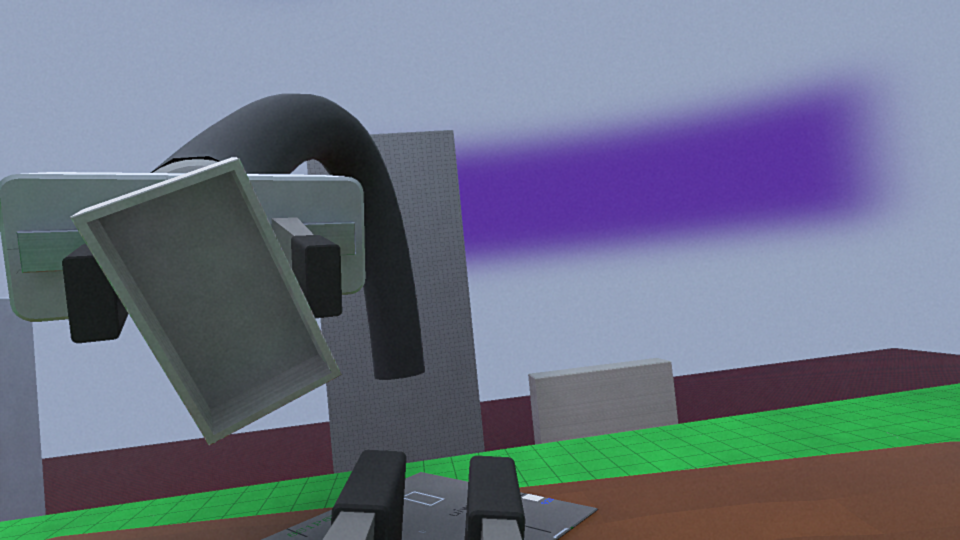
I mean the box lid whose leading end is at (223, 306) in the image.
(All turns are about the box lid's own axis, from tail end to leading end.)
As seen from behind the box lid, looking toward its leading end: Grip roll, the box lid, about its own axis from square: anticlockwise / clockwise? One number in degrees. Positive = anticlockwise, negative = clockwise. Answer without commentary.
-21
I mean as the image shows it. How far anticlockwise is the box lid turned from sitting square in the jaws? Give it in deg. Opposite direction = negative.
21
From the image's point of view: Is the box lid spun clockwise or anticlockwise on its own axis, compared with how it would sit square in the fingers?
anticlockwise
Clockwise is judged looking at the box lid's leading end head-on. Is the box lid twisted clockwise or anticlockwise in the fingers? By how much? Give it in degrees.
21° anticlockwise
